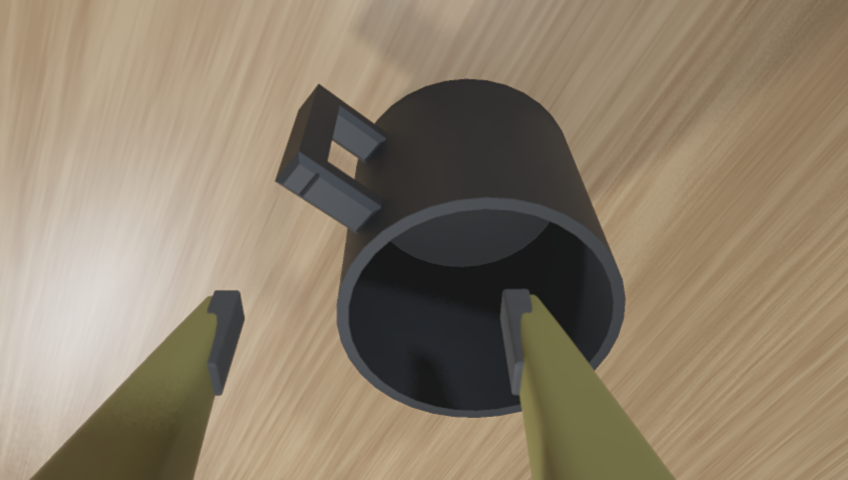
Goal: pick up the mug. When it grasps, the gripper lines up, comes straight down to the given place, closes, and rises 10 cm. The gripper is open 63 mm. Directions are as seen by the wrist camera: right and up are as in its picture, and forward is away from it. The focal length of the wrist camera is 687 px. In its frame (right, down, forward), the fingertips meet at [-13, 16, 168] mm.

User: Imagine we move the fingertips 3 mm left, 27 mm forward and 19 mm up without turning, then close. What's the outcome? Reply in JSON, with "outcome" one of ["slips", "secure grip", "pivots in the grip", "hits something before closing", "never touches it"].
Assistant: {"outcome": "secure grip"}
